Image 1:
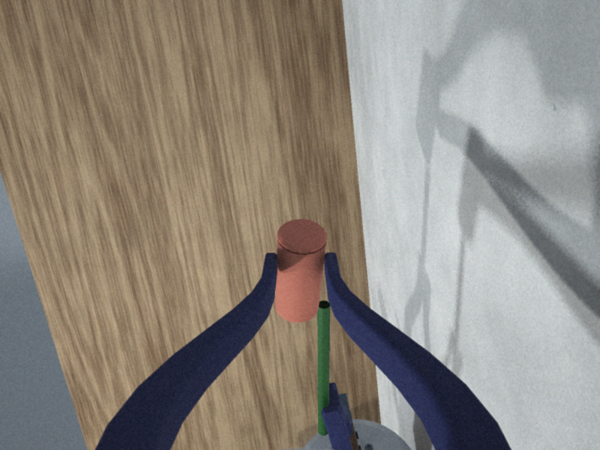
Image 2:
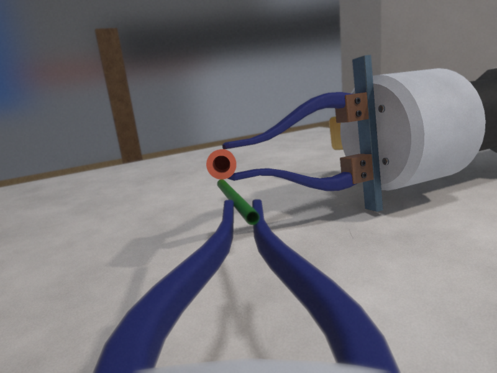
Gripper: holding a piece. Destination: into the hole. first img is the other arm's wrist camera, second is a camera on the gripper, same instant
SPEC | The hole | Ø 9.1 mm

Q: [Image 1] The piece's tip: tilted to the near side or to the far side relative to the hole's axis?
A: far side
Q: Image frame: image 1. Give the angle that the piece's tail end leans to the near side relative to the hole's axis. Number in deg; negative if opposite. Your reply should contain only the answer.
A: 8
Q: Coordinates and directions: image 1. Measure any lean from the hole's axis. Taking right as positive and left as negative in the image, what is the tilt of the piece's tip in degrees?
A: -5°
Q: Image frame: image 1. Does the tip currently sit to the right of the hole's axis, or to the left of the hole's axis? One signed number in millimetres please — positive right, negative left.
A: 9.5
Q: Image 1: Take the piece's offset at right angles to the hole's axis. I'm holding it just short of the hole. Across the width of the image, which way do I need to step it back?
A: To the left.
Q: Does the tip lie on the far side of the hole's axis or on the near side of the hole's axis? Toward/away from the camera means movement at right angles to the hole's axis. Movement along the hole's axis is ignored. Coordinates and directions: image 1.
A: far side
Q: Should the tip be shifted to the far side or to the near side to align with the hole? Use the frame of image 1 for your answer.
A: near side
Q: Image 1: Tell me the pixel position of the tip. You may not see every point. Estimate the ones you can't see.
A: [323, 304]
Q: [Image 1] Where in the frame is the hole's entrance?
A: [296, 305]
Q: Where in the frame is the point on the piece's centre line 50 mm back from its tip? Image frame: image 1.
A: [323, 398]
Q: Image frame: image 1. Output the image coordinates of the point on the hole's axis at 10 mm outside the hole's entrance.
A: [295, 323]
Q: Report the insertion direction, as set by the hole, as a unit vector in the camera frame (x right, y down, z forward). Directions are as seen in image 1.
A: [0.06, -0.79, -0.61]
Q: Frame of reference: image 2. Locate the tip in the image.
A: [221, 183]
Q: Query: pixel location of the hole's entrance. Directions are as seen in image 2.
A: [221, 164]
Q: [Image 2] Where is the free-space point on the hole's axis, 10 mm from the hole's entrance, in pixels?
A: [221, 165]
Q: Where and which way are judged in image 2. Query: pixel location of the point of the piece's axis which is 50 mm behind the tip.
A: [240, 204]
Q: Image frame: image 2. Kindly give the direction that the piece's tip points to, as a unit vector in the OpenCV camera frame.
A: [-0.21, -0.16, 0.96]
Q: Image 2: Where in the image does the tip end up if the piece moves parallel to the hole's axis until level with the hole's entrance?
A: [221, 183]
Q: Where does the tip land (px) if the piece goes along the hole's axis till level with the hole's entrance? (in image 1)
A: [324, 303]
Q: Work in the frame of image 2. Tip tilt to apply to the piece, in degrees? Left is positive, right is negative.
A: -9°
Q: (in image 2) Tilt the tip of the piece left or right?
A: Right
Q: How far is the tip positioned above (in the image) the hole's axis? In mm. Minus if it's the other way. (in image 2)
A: -9.8
